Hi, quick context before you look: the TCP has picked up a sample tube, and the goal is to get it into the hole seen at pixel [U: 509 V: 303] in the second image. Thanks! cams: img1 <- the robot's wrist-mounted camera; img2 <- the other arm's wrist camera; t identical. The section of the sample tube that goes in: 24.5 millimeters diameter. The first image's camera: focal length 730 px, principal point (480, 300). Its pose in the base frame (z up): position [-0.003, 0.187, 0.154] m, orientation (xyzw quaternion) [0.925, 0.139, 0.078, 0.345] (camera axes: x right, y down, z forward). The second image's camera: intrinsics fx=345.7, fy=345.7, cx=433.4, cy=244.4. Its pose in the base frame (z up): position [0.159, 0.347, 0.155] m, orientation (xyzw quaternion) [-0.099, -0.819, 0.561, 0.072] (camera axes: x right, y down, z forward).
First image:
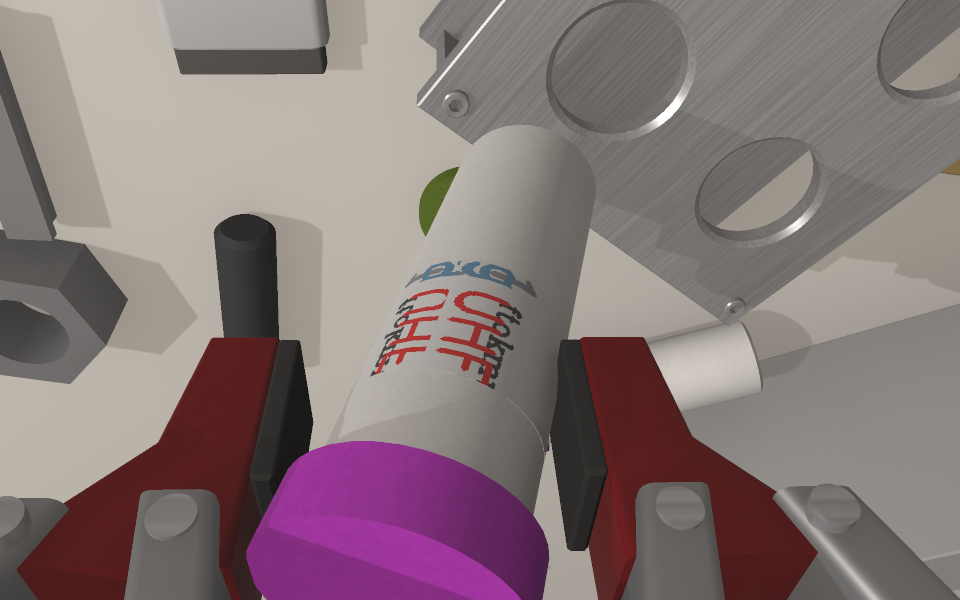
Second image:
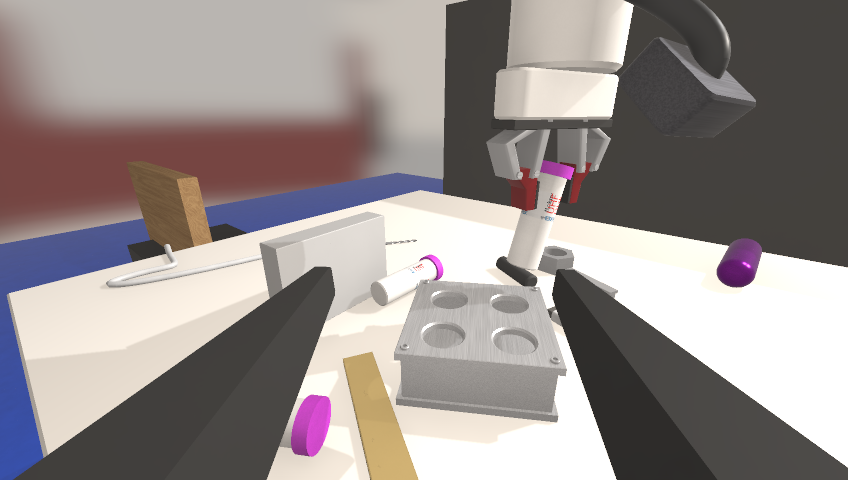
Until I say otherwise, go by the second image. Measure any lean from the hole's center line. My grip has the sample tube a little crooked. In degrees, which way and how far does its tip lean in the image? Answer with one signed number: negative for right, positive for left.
11°
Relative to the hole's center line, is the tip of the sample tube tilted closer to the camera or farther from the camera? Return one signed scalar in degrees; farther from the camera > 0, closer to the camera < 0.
-11
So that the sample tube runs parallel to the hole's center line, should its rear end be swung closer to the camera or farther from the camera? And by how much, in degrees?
11° closer
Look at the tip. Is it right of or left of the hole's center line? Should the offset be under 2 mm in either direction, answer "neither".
Right
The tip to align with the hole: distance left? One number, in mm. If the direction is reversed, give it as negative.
6.3
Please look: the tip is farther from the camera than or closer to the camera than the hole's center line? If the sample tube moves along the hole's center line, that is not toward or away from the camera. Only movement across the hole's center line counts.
Farther
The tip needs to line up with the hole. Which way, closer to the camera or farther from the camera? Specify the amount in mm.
21.4 mm closer
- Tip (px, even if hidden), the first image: (527, 185)
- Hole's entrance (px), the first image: (620, 75)
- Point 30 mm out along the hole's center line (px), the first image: (656, 153)
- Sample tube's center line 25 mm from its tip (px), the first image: (499, 270)
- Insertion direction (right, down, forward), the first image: [-0.05, -0.66, 0.75]
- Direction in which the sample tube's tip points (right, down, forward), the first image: [0.22, -0.64, 0.74]
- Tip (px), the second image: (521, 265)
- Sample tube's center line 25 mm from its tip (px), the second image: (531, 234)
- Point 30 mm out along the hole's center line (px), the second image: (512, 266)
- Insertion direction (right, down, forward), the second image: [-0.01, 0.93, 0.36]
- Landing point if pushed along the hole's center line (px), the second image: (518, 291)
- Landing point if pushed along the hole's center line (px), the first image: (516, 123)
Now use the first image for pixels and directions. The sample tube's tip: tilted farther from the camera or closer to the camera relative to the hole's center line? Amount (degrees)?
6° farther
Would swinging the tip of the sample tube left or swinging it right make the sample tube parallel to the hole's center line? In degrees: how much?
14° left
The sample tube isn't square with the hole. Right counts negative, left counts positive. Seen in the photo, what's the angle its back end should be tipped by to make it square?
-14°
